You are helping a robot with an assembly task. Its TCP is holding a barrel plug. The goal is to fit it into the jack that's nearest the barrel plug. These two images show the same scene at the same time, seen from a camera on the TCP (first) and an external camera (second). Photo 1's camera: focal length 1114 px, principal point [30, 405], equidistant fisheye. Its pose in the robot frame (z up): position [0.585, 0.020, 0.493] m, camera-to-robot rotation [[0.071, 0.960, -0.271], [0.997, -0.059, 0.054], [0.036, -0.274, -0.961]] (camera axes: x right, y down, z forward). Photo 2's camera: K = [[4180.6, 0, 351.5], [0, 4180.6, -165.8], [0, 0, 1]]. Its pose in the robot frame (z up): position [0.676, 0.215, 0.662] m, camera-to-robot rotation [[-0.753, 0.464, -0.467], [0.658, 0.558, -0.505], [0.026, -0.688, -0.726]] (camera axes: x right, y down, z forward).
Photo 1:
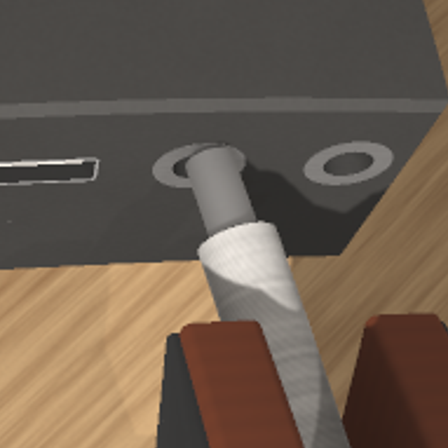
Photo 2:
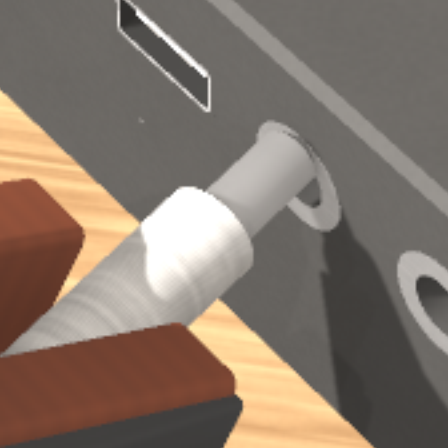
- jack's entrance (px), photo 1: [199, 166]
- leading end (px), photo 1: [206, 153]
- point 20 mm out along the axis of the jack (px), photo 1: [222, 329]
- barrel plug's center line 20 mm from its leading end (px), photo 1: [262, 317]
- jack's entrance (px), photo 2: [298, 176]
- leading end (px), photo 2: [295, 150]
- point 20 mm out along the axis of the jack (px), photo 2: [116, 296]
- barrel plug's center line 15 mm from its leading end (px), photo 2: [181, 259]
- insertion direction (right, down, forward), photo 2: [0.75, -0.46, 0.47]
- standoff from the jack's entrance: 0.5 mm
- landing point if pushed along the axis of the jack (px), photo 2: [300, 147]
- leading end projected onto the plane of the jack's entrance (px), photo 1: [205, 149]
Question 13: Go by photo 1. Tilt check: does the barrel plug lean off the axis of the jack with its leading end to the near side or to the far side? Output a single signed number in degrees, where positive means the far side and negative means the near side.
-2.6
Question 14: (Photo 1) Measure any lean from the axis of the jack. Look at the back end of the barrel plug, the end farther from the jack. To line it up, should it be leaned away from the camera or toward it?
Toward it
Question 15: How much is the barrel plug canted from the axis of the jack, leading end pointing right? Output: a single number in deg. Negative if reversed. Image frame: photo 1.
-10.0
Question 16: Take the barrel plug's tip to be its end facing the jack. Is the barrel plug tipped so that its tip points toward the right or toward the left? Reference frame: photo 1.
Its tip points toward the left.
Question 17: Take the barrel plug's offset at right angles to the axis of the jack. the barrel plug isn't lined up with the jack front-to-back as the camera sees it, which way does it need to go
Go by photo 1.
back, away from the camera
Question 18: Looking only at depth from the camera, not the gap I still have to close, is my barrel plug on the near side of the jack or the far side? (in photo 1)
It's on the near side.
